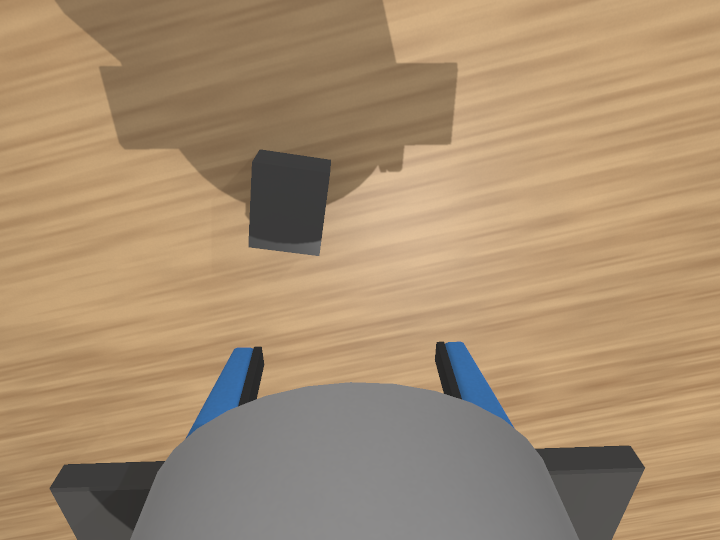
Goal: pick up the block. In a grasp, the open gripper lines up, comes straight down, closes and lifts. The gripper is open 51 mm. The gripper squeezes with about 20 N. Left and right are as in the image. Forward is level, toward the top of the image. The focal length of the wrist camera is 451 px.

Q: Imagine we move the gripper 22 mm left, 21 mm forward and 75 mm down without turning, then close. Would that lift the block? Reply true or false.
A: true

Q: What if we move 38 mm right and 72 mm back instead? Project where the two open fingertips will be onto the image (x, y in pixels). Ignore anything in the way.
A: (383, 502) and (517, 497)

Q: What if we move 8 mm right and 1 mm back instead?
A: (292, 357) and (463, 352)

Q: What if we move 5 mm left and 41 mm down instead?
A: (267, 283) and (403, 280)

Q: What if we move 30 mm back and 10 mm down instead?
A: (276, 404) and (423, 399)
